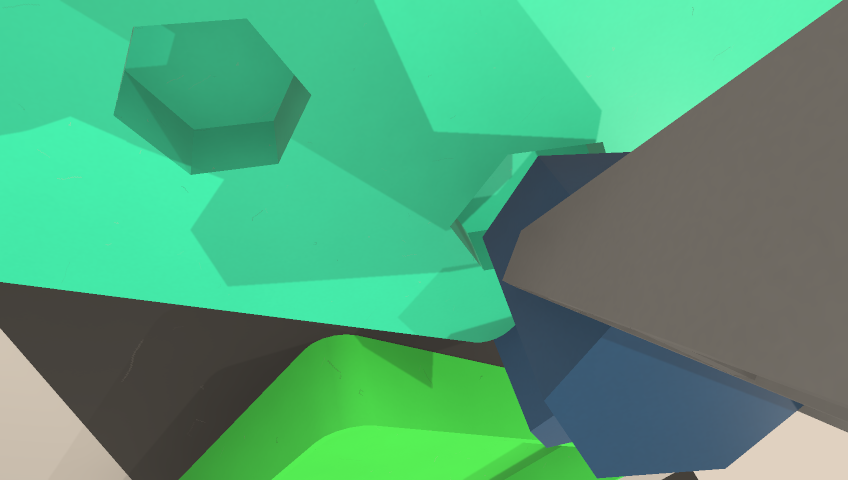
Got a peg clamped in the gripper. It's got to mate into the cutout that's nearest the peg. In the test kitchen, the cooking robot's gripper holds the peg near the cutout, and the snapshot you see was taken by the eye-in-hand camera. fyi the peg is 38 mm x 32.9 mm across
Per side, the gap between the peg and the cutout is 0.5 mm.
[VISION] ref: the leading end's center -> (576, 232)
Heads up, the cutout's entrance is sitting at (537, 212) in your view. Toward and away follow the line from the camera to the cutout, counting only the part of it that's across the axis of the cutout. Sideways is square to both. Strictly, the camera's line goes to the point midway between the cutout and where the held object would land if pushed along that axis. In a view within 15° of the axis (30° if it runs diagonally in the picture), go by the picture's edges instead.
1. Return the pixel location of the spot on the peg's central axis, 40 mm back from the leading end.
(680, 376)
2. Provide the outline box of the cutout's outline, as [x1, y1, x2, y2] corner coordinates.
[454, 143, 617, 268]
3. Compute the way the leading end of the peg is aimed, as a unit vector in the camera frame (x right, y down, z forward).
[-0.07, -0.50, 0.86]
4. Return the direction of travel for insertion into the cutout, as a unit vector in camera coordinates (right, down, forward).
[-0.24, -0.73, 0.64]
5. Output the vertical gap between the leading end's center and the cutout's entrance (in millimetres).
9.4 mm
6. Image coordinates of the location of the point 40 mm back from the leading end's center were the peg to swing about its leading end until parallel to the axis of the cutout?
(695, 421)
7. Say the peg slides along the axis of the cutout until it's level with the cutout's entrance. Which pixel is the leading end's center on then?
(556, 201)
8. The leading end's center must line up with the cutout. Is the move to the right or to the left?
Left
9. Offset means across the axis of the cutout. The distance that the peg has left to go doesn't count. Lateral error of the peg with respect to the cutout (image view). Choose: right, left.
Right
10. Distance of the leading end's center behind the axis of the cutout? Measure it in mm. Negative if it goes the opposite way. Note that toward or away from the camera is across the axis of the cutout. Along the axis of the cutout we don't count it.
0.0
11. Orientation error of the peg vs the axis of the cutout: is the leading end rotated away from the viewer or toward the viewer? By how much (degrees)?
Away, 21°
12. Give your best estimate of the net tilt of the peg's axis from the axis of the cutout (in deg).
21°
